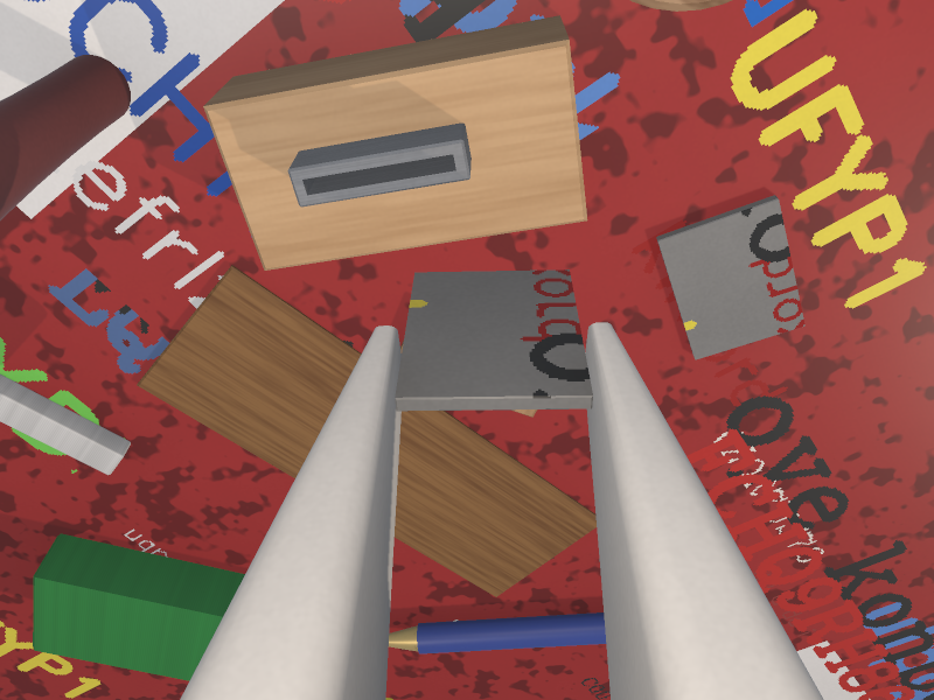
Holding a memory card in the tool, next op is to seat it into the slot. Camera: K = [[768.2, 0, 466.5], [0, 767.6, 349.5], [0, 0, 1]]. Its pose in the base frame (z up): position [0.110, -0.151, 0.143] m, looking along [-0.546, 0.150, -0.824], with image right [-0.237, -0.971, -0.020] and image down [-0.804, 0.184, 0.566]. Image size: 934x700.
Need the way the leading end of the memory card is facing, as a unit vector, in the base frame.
[0.00, 0.00, -1.00]

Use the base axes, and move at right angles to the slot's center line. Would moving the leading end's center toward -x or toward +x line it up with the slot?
+x

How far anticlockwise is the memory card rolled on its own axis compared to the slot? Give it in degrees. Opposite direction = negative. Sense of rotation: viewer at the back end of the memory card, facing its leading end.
-9

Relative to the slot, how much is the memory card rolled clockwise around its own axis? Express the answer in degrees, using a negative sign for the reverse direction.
9

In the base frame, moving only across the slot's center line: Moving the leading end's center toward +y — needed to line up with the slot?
yes

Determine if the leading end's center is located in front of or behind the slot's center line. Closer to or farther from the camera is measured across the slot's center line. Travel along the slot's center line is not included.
behind

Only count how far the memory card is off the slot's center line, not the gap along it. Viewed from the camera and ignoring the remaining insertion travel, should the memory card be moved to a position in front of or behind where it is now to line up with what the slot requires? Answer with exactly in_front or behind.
in_front

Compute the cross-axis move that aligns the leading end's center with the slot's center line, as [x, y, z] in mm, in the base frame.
[16.0, 14.8, 0.0]
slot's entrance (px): [378, 175]
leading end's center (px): [491, 276]
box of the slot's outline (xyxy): [302, 154, 456, 195]
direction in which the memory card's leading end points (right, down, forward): [0.02, -0.57, 0.82]
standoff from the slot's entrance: 11.0 mm
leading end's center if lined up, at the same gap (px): [370, 203]
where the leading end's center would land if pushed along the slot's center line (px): [491, 244]
